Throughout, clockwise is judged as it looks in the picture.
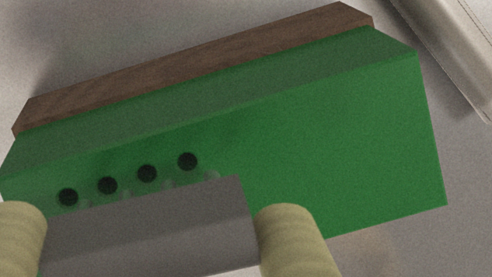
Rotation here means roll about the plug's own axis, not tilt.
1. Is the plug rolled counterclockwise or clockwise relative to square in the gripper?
Counterclockwise
